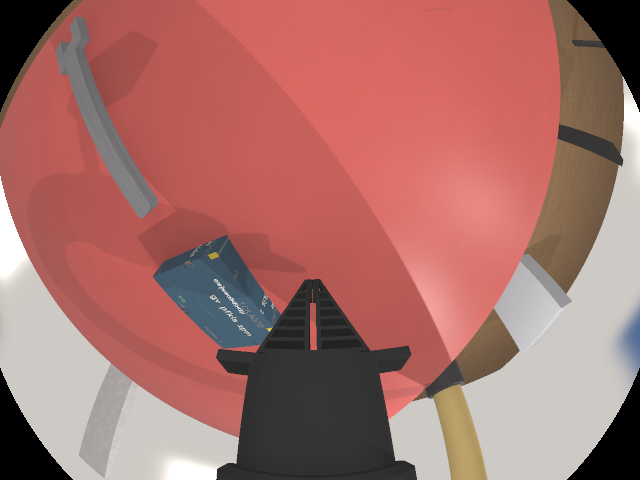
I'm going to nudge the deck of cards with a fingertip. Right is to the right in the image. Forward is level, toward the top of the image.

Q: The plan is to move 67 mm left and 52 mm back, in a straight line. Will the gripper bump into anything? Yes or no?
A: Yes
